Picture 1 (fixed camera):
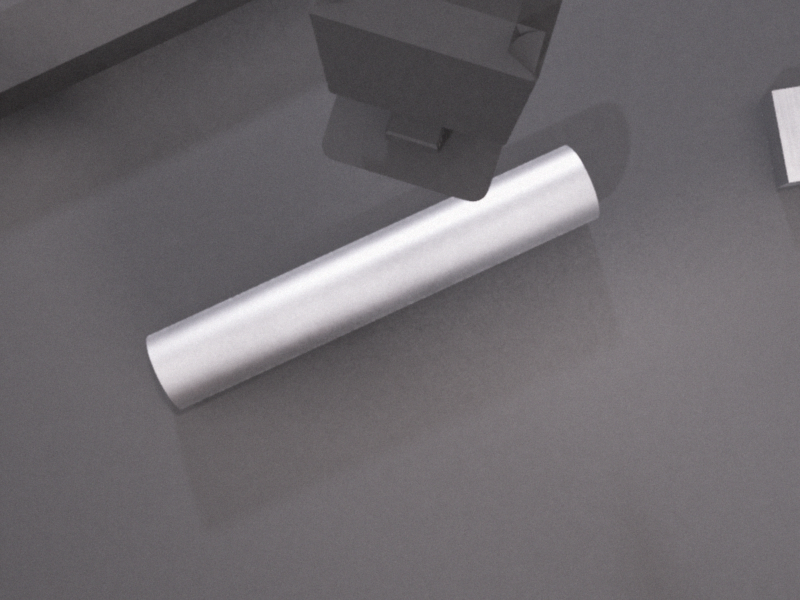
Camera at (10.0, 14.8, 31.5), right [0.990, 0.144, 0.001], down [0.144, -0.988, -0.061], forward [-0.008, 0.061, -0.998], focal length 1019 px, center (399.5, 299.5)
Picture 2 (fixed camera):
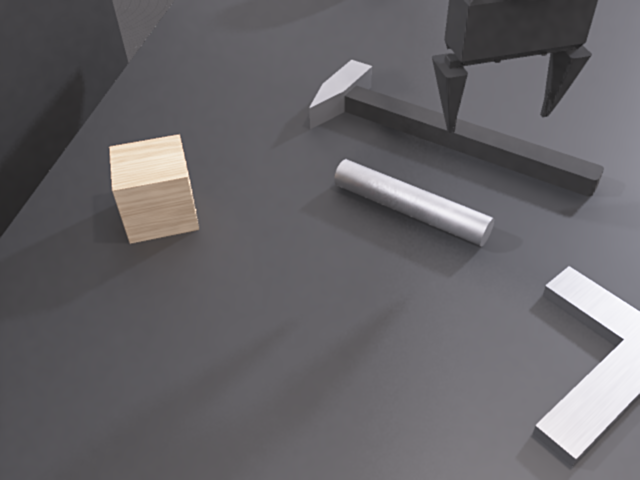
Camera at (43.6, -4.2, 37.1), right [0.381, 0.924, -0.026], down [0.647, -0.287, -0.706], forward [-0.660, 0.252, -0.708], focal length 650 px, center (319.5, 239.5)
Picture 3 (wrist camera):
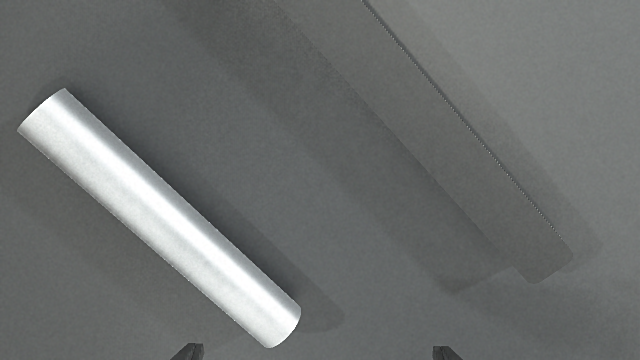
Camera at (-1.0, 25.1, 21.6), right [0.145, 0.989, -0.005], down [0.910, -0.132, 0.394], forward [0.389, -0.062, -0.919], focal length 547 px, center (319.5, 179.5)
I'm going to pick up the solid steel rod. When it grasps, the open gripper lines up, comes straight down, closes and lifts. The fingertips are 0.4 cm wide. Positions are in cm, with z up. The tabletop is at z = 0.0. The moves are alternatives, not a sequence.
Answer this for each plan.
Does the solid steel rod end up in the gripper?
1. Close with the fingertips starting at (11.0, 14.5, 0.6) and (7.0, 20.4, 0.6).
Yes.
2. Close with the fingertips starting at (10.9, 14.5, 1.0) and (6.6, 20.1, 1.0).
Yes.
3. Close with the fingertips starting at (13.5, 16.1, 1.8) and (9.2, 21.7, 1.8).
No.
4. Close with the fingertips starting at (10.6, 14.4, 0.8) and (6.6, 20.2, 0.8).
Yes.
